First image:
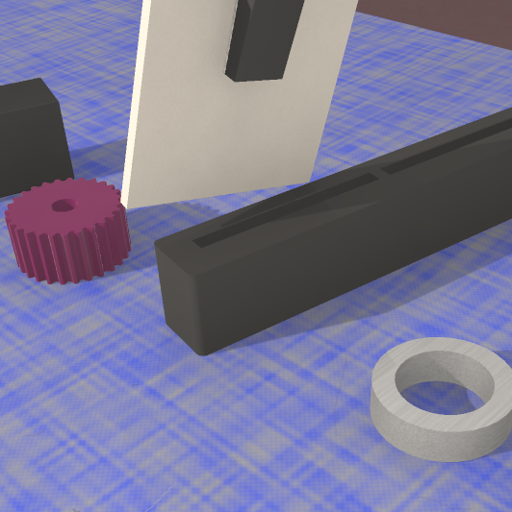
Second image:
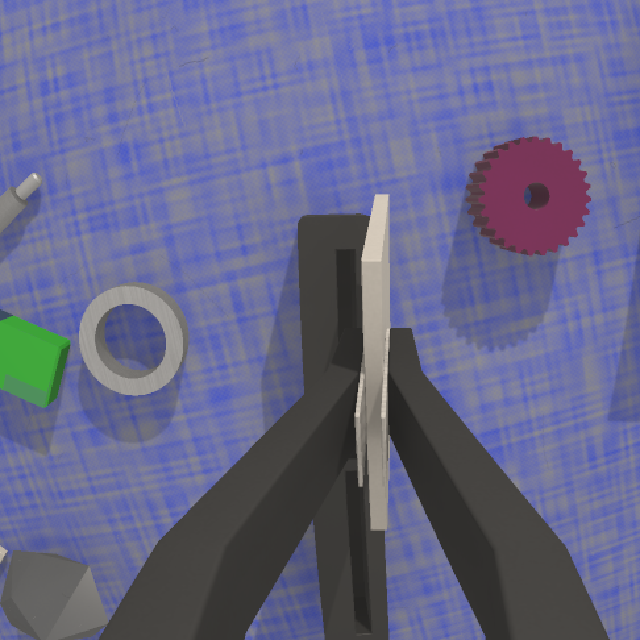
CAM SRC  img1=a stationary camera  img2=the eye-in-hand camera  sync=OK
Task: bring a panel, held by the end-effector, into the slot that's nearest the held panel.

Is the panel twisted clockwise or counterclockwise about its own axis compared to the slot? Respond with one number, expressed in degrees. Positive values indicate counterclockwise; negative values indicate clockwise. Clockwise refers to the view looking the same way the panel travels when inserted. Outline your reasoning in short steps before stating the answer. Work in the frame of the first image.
Across its leading end, its midline runs from x=123, y=206 to x=305, y=179
Matched to the slot, that would run from x=123, y=206 to x=305, y=179
So it's rolled about 0°
So: 0

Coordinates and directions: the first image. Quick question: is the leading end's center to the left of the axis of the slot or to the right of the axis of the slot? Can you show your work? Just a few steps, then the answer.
Leading end at x=220, y=192, slot at x=290, y=207
Gap along the axis ≈ 7.4 mm
Pushed straight in, it lands at x=222, y=212
Its miss has a component of 67.6 px left
Scale that way ≈ 3.07 px/mm
Offset = 67.6 / 3.07 = 22.0 mm
So: left

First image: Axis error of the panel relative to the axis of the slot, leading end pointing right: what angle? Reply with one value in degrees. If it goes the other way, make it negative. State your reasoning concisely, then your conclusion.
Leading end at x=220, y=192
30 mm back along its center line: x=238, y=103
If it were straight, that would be at x=213, y=101
The difference has a component of 24.9 px right
At about 3.37 px/mm, that's 24.9 / 3.37 = 7.4 mm
Its tail end leans asin(7.4 / 30) = 14° that way, so its leading end points left
So: -14
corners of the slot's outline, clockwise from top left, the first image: x=191, y=239, x=369, y=171, x=380, y=178, x=201, y=247
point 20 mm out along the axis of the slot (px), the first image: x=288, y=150
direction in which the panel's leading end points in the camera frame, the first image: [-0.20, 0.75, 0.63]
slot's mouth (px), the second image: x=348, y=358
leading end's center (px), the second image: x=383, y=303
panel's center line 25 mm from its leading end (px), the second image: x=380, y=335
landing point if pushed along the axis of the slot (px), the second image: x=381, y=299
